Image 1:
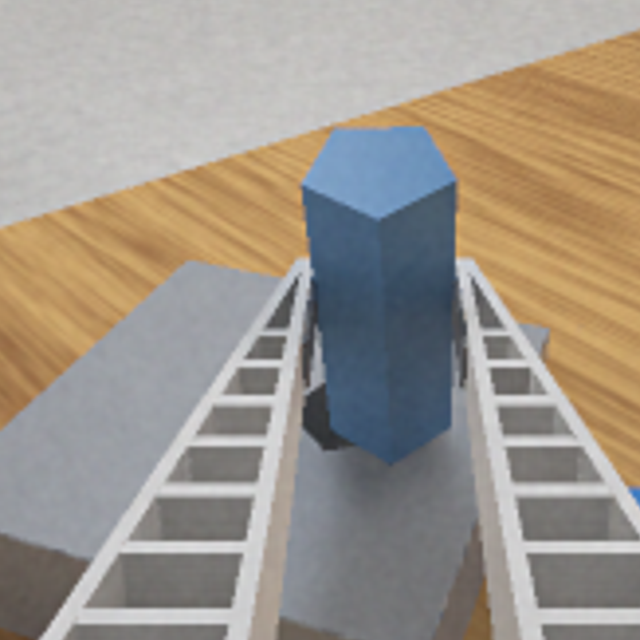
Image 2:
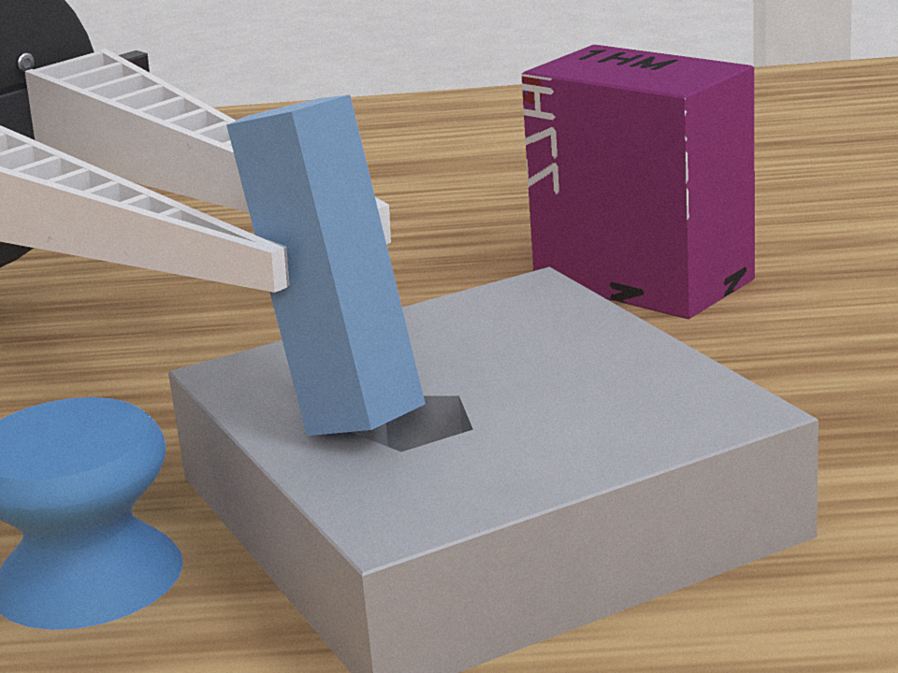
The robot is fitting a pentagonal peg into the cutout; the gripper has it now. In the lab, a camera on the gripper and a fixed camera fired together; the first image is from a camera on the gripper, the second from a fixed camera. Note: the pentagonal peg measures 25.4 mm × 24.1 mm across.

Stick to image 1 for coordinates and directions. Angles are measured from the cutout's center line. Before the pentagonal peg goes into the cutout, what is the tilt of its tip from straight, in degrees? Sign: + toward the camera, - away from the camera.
-14°
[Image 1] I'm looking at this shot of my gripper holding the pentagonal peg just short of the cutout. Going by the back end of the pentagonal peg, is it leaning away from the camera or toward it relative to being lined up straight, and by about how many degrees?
Toward the camera, 14°
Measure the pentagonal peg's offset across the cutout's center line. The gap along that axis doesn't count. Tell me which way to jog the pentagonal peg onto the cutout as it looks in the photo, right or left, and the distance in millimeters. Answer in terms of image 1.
Left, 9.0 millimeters
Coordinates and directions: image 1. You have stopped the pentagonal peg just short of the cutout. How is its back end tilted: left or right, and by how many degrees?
Left, 3°
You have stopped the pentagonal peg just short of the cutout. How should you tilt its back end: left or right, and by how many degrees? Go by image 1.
Right, 3°
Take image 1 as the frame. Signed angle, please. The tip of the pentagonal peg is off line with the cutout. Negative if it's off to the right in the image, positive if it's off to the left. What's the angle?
-3°
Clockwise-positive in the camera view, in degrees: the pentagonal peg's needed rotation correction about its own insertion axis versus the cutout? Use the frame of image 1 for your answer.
19°
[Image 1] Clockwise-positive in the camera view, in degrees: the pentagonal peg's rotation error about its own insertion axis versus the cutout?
-19°
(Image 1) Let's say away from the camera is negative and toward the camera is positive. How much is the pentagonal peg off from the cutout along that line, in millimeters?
+5.1 mm
